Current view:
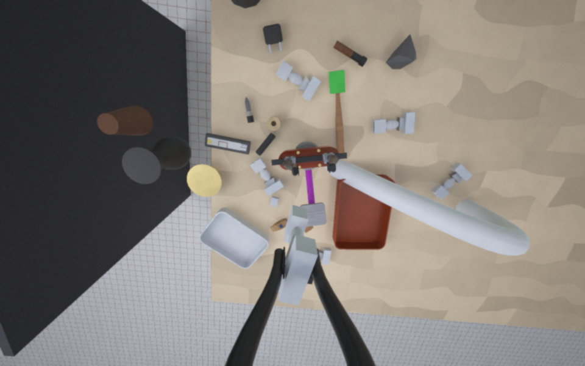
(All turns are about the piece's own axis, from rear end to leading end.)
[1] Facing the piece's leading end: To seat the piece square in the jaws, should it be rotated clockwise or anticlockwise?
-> Clockwise
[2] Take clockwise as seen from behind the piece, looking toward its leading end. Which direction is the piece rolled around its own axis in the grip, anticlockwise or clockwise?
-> Clockwise
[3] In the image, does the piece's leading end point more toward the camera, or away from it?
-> Away
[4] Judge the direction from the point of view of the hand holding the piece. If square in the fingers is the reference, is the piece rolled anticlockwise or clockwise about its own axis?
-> Clockwise
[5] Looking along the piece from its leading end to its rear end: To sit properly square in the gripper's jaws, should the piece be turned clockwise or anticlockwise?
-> Clockwise
